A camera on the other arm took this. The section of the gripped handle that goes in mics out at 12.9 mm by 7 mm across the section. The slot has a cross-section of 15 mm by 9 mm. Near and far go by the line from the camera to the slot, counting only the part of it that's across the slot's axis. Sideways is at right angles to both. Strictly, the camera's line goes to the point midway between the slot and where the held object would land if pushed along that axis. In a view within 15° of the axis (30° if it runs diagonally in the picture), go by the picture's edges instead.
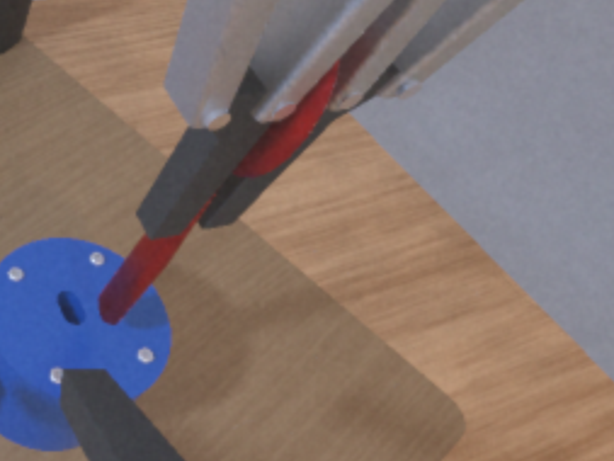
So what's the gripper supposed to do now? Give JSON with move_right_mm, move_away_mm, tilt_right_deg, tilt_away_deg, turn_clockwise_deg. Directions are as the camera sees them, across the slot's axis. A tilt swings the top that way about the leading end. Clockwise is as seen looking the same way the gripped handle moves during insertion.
{"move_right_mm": -11.2, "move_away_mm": 2.1, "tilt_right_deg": -1, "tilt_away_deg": 2, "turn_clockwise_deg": -11}
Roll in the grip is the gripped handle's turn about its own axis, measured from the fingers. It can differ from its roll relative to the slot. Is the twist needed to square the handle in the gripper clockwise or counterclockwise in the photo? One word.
counterclockwise
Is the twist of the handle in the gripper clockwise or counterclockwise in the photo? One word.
clockwise
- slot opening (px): (71, 307)
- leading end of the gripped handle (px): (105, 313)
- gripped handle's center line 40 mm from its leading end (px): (150, 256)
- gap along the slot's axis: 12 mm
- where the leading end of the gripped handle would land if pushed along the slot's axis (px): (94, 328)
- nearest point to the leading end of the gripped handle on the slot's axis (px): (80, 292)
